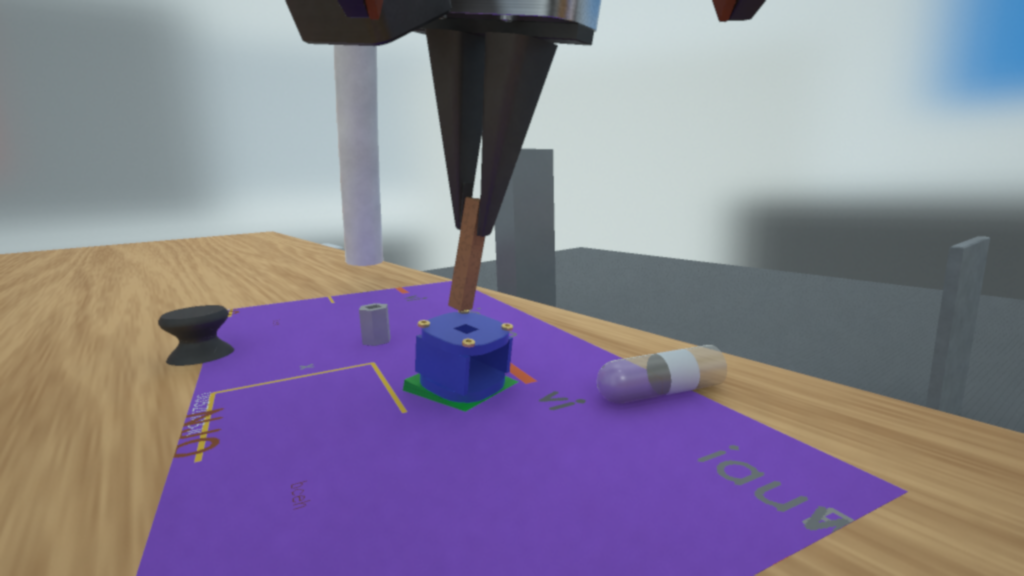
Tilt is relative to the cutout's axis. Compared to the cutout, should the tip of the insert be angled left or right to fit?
Right.
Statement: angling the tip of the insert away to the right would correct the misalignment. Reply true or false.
true
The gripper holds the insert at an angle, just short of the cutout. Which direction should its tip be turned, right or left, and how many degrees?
Right, 6 degrees
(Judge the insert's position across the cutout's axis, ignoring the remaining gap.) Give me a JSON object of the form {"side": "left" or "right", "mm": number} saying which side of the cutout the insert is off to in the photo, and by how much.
{"side": "left", "mm": 3.8}
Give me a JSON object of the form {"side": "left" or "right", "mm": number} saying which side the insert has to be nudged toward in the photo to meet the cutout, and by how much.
{"side": "right", "mm": 3.8}
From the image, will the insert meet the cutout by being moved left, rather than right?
No
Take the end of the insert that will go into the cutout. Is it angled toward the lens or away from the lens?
Toward the lens
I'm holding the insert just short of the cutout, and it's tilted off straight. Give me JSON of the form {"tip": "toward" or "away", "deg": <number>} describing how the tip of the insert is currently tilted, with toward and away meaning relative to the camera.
{"tip": "toward", "deg": 3}
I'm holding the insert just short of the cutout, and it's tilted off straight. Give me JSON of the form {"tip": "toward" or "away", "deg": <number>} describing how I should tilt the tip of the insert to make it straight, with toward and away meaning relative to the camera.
{"tip": "away", "deg": 3}
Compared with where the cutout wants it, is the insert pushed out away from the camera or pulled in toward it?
Pulled in
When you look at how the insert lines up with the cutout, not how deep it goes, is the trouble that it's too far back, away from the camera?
No
